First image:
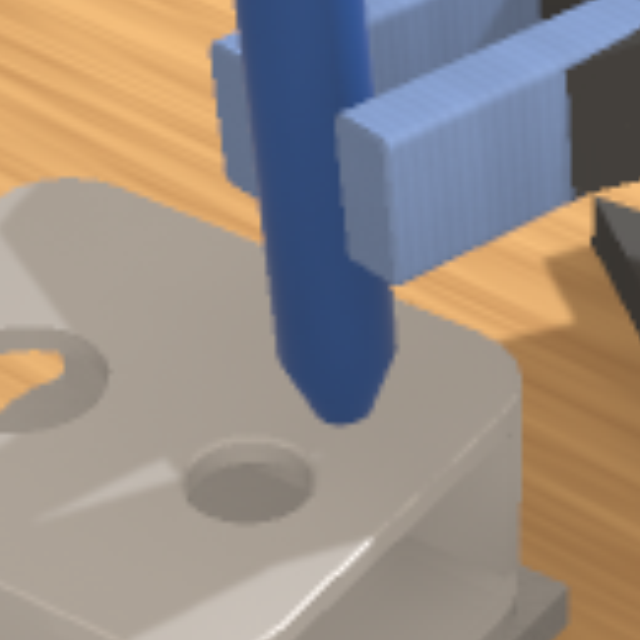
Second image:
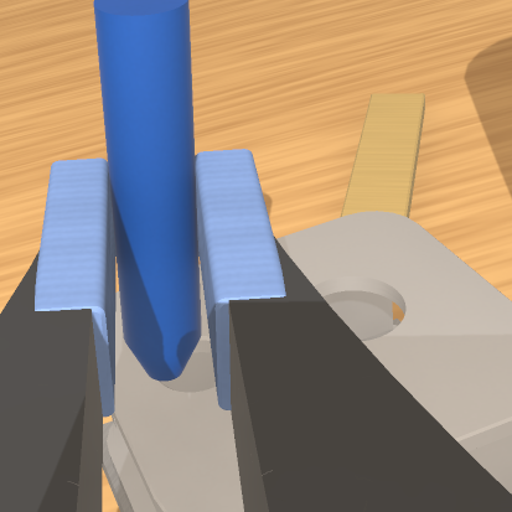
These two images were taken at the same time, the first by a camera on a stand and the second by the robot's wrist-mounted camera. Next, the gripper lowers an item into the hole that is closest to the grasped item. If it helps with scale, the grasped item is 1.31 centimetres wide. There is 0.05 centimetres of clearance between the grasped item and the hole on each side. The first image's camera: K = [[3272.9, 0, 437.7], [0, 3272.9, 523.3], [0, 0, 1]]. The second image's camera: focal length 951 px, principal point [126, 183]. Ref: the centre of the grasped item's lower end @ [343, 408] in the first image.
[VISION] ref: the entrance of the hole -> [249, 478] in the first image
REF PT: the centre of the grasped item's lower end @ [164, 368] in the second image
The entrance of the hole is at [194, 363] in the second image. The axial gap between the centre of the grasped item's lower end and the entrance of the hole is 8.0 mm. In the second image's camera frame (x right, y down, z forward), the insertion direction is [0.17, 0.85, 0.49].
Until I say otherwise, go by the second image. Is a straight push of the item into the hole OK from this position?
Not yet. Tilt the item's rear end 6 deg left, pivoting on its leading end. Shift the item 5.4 mm right and 9.3 mm to the far side. Then slide it straight in.
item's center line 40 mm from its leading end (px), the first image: [308, 85]
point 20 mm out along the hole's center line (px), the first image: [241, 333]
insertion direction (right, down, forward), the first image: [0.00, 0.76, 0.65]
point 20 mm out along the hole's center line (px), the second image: [179, 274]
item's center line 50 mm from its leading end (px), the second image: [147, 100]
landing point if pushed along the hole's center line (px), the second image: [171, 403]
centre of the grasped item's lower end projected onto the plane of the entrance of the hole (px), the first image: [345, 464]
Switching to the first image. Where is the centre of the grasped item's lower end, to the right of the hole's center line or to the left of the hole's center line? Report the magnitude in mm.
right, 10.6 mm
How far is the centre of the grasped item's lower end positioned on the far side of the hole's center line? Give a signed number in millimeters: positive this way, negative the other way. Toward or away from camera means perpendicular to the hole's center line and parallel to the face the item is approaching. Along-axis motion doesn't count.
1.8
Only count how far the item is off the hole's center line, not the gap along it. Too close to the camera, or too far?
Too far.
